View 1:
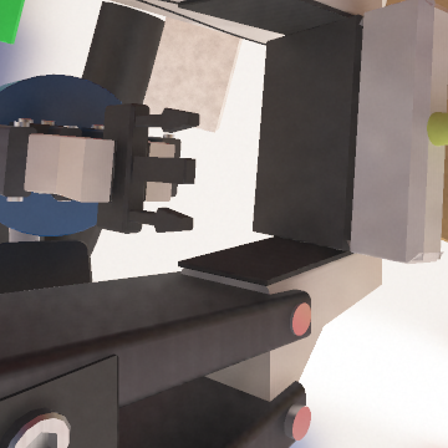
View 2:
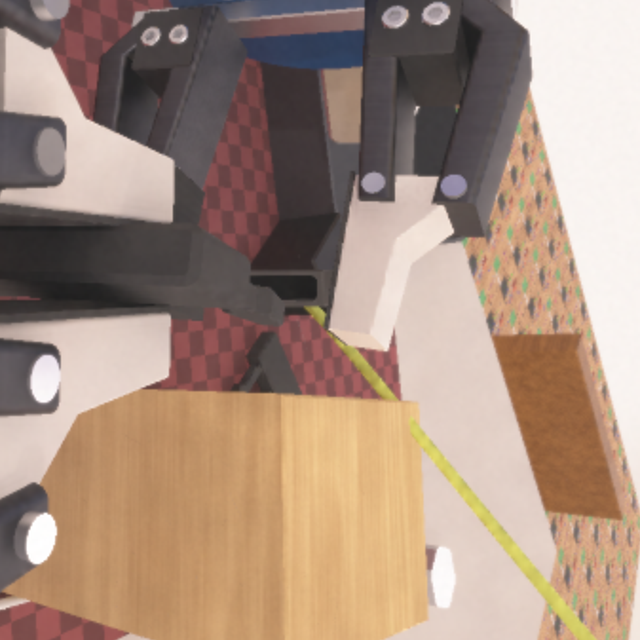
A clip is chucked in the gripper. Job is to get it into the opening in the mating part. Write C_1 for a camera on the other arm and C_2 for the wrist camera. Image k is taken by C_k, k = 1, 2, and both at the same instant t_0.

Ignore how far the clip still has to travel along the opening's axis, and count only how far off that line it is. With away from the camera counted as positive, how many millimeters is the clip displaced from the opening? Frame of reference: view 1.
2.4 mm
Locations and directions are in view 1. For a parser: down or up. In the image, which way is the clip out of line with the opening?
down
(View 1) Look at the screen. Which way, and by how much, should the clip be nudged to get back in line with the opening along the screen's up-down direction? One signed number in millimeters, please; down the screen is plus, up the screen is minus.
-8.8 mm
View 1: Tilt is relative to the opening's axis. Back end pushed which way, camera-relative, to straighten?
Away from the camera.
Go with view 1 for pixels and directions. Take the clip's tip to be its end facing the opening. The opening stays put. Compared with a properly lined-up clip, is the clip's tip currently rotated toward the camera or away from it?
The tip is rotated 11° away from the camera.
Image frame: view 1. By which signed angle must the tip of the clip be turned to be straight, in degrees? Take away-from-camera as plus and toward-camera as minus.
-11°
